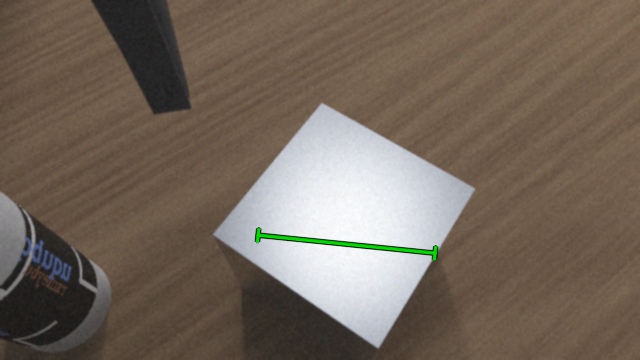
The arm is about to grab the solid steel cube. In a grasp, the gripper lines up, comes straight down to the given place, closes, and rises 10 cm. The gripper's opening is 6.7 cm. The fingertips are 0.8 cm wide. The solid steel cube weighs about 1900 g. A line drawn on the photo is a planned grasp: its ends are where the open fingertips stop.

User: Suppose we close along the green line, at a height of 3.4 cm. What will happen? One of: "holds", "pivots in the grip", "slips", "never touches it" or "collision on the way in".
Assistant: collision on the way in

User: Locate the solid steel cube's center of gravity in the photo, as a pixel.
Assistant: (343, 243)
